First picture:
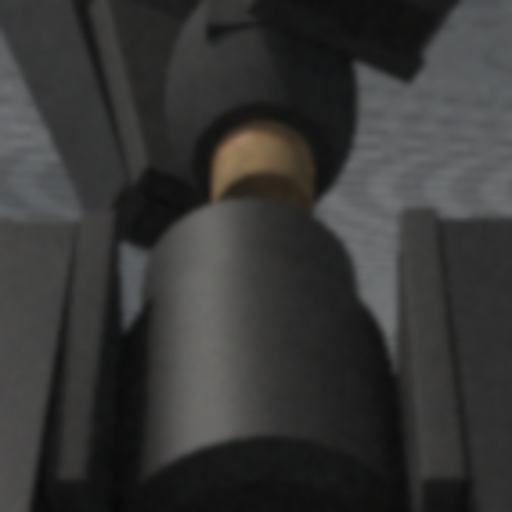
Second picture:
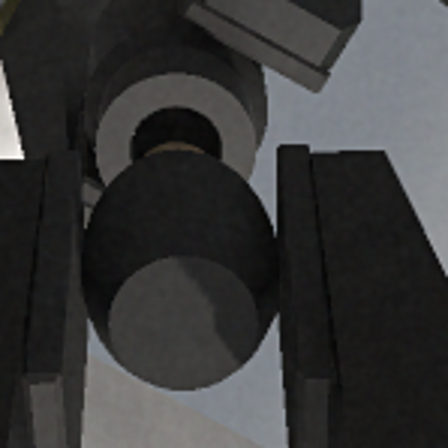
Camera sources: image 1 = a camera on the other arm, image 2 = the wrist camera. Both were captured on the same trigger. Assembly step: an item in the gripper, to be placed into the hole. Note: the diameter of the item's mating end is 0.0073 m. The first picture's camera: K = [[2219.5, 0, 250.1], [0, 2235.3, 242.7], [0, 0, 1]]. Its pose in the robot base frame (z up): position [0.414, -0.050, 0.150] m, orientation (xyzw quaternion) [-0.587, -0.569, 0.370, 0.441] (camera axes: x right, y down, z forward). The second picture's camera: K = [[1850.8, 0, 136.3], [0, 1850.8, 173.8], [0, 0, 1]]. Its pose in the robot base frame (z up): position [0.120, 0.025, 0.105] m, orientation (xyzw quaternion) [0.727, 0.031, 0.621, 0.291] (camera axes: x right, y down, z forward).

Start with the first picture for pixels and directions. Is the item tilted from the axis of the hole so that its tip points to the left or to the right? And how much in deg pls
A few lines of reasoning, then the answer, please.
Tip at (263, 214)
20 mm back along its center line: (262, 79)
If it were straight, that would be at (255, 80)
The difference has a component of 6.9 px to the right
At about 12.66 px/mm, that's 6.9 / 12.66 = 0.5 mm
Its tail end leans asin(0.5 / 20) = 1° that way, so its tip points to the left
Answer: 1° left
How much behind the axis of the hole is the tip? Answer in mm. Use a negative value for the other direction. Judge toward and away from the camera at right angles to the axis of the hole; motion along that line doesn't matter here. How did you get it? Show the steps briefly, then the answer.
The first picture: tip at (263, 214), hole at (249, 292)
The second picture: tip at (175, 181), hole at (175, 149)
Let g be the gap along the axis, d the offset away from the first picture's camera, and s the offset to the right in the first picture
s ≈ 1.3 mm
In the first picture it looks 5.5 mm out along the axis: 0.55 g - 0.83 d + 0.01 s = 5.5
In the second picture it looks 0.0 mm across the axis (right is positive): -0.84 d + 0.54 s = 0.0
Solving: g = 11.2 mm, d = 0.8 mm
Answer: 0.8
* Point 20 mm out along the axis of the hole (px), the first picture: (242, 143)
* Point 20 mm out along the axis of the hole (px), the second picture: (176, 241)
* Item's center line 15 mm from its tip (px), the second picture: (179, 253)
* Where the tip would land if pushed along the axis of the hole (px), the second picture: (175, 134)
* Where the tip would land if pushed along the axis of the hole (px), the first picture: (269, 301)
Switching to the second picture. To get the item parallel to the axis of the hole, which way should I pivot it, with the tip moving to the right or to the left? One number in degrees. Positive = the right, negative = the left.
1
